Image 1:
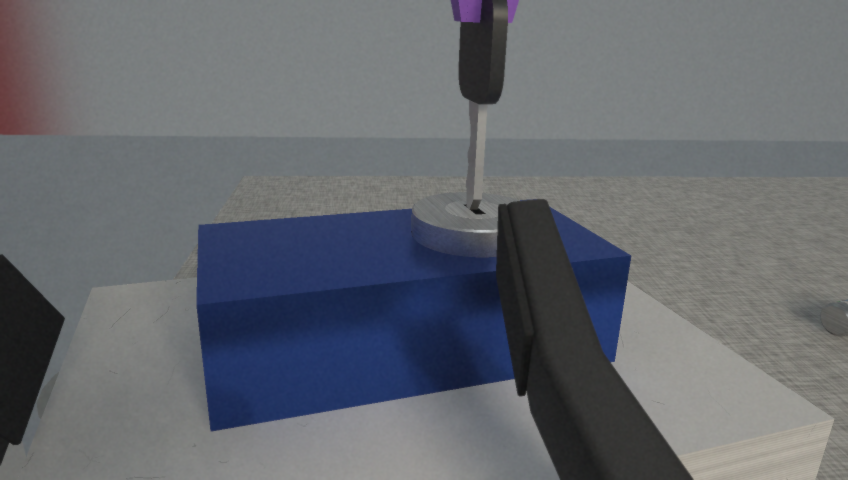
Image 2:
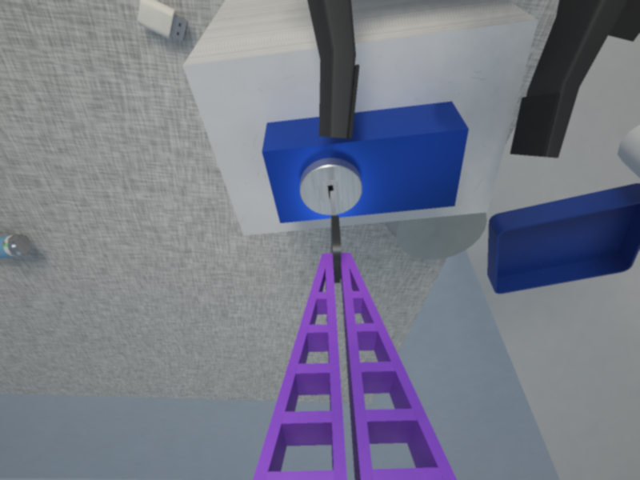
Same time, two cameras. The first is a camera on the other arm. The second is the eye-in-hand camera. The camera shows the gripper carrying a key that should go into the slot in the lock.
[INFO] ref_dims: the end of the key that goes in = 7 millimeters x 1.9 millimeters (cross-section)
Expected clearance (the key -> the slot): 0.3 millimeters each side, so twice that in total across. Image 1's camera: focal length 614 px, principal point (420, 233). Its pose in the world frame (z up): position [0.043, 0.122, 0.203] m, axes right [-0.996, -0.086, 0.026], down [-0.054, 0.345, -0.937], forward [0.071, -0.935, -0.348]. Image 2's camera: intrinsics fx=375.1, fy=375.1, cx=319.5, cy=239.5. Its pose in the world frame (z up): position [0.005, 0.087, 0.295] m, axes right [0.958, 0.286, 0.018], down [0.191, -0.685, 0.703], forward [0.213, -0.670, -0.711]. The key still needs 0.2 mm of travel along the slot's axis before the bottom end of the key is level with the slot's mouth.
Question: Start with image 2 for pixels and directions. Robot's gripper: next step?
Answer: Roll the key 6° anticlockwise, as seen from its tail end. Then slide it straight in.
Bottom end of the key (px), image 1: (472, 208)
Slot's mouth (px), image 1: (474, 209)
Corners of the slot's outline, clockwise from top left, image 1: (463, 204), (472, 203), (486, 214), (476, 214)
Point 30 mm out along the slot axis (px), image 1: (482, 69)
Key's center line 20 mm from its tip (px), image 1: (477, 117)
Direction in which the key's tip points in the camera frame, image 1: [-0.02, 0.94, 0.33]
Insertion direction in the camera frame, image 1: [-0.03, 0.94, 0.35]
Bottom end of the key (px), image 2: (332, 193)
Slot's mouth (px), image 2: (331, 192)
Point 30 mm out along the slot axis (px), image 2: (334, 239)
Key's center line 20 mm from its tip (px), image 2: (333, 223)
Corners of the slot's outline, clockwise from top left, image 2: (327, 185), (333, 184), (334, 198), (329, 198)
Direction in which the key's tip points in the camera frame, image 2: [-0.02, -0.71, 0.70]
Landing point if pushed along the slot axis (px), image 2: (331, 192)
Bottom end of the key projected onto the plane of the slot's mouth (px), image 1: (472, 208)
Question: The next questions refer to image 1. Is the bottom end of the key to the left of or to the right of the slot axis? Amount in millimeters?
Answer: 0.5 mm left
